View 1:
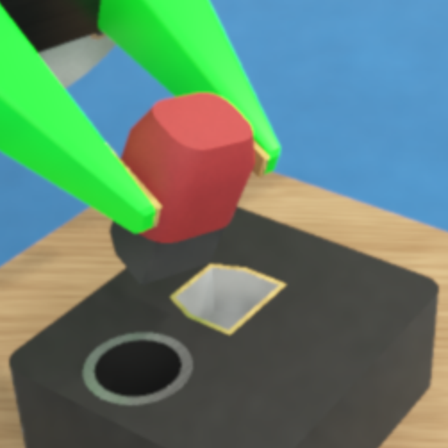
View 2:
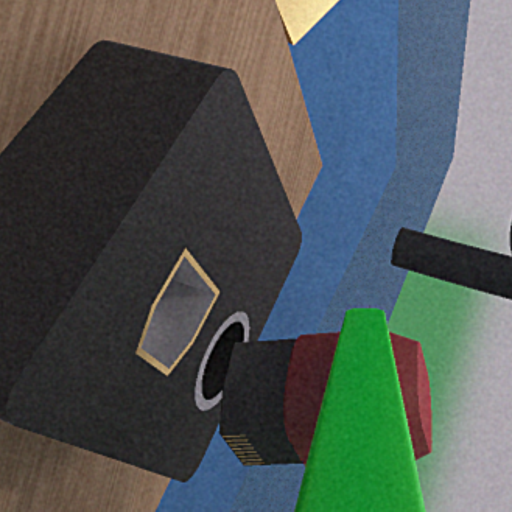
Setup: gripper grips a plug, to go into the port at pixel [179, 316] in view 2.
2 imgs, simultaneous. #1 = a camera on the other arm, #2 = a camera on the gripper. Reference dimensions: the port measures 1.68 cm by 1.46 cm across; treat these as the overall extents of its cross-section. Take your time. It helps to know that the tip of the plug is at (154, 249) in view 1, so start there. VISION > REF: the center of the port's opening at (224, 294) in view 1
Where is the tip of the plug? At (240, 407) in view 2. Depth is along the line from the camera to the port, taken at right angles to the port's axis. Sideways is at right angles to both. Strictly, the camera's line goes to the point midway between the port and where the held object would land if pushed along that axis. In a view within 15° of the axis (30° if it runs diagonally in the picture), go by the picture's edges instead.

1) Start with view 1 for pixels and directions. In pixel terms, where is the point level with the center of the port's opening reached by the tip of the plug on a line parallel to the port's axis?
(159, 305)
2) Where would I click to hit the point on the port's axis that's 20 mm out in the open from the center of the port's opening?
(219, 207)
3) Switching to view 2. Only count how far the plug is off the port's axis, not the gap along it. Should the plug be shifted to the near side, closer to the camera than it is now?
Yes
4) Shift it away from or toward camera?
Toward
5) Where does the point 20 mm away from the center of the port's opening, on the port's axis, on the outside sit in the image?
(287, 355)
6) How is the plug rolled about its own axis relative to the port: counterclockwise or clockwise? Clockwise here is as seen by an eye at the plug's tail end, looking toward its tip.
Clockwise
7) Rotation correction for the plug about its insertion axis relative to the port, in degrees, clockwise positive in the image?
-14.1
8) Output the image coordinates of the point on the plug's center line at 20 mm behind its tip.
(358, 400)
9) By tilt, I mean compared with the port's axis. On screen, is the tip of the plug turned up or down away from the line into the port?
down
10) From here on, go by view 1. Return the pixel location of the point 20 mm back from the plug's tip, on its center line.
(185, 168)
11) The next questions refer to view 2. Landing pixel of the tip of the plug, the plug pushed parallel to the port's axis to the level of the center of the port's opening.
(173, 380)
